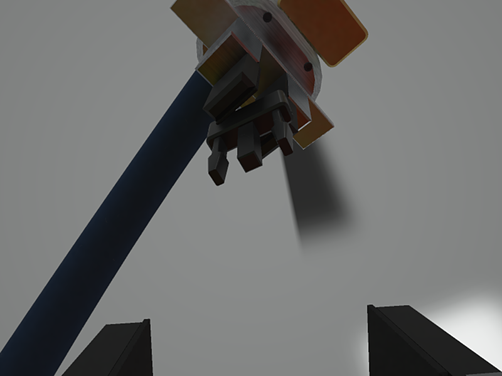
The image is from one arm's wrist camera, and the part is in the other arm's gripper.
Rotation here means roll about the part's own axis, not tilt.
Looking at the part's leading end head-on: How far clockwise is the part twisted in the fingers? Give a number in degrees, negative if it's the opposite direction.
17
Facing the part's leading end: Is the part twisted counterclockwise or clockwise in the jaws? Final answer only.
Clockwise
